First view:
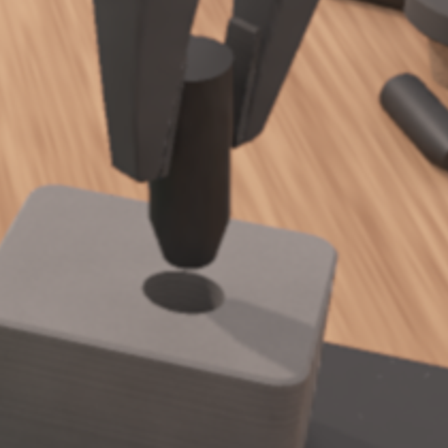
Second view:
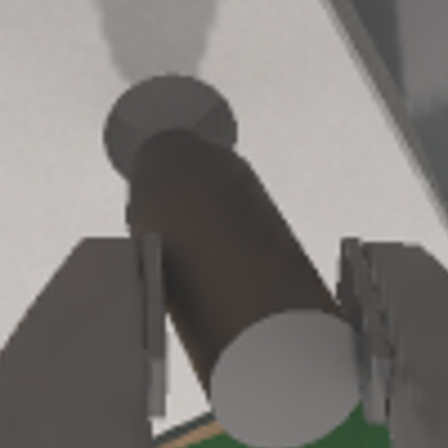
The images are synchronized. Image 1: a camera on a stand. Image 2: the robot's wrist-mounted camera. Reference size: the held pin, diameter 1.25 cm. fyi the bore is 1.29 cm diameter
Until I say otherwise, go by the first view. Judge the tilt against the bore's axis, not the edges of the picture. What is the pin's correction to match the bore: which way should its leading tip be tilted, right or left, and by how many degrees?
Left, 6 degrees

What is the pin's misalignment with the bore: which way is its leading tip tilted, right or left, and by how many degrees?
Right, 6 degrees

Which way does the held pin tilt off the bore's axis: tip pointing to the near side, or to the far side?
far side
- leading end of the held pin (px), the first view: (189, 252)
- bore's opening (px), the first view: (183, 292)
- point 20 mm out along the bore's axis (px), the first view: (198, 179)
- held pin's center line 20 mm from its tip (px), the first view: (189, 147)
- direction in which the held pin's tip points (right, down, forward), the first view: [0.09, 0.83, 0.54]
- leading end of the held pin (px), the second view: (173, 169)
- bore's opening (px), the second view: (170, 135)
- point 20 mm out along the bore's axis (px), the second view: (184, 238)
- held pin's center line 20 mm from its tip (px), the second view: (232, 276)
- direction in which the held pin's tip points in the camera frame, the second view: [-0.18, -0.45, 0.87]
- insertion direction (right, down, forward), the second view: [0.00, -0.47, 0.88]
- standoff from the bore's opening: 7.0 mm
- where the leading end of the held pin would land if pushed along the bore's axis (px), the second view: (169, 135)
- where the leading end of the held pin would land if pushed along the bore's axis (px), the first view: (184, 291)
